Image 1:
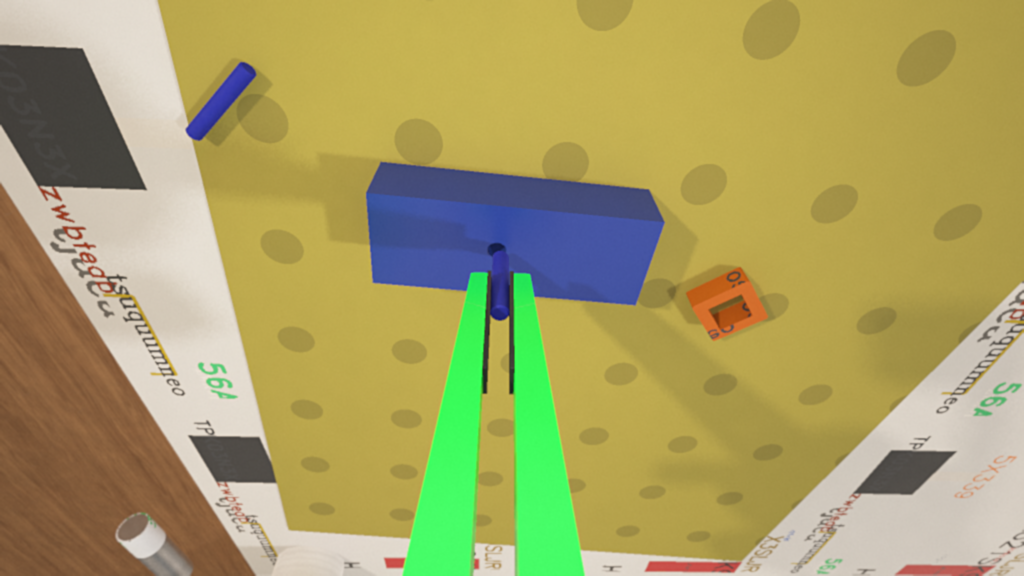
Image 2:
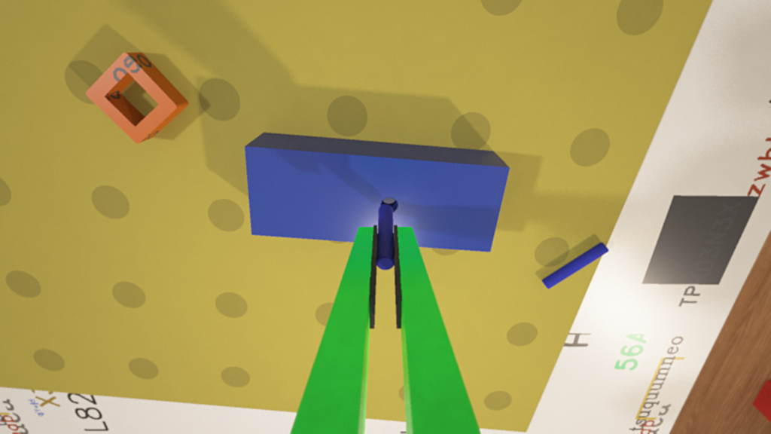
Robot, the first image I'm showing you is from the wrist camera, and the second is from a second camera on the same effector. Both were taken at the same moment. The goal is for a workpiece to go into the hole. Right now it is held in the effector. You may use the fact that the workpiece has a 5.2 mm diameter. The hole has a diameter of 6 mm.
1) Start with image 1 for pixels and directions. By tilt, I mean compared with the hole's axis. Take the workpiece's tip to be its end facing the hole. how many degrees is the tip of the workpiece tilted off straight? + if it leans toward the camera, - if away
-6°

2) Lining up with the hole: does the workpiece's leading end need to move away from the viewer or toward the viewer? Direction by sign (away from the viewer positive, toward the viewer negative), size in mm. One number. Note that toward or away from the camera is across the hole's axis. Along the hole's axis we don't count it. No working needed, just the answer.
0.2
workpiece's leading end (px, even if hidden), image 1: (500, 257)
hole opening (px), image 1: (496, 251)
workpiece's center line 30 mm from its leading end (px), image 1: (499, 310)
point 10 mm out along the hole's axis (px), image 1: (496, 269)
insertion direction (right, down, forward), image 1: [-0.01, -0.62, 0.78]
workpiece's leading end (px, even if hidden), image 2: (385, 209)
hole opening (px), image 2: (389, 205)
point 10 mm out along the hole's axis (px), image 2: (389, 216)
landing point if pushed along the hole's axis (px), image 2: (385, 205)
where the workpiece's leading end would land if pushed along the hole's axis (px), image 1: (500, 250)
